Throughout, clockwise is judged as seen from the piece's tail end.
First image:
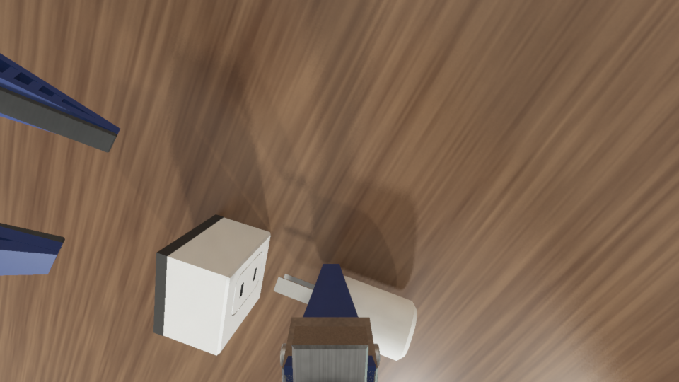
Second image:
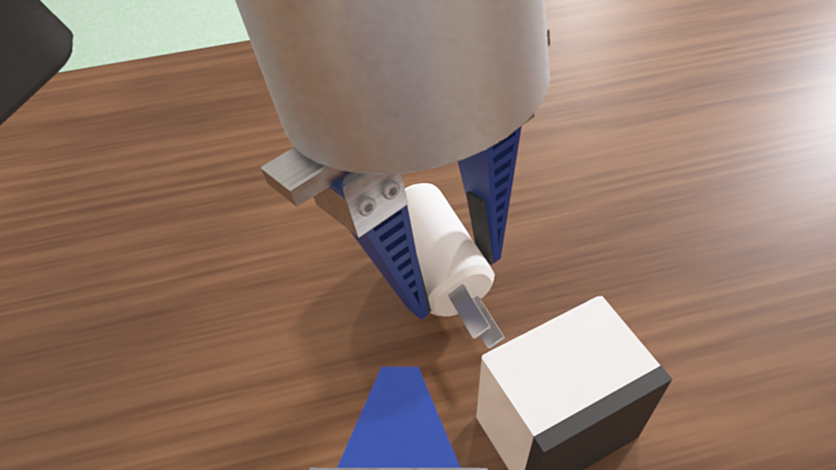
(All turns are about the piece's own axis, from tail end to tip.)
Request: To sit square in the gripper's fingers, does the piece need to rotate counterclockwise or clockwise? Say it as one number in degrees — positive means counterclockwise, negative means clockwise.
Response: 26.7
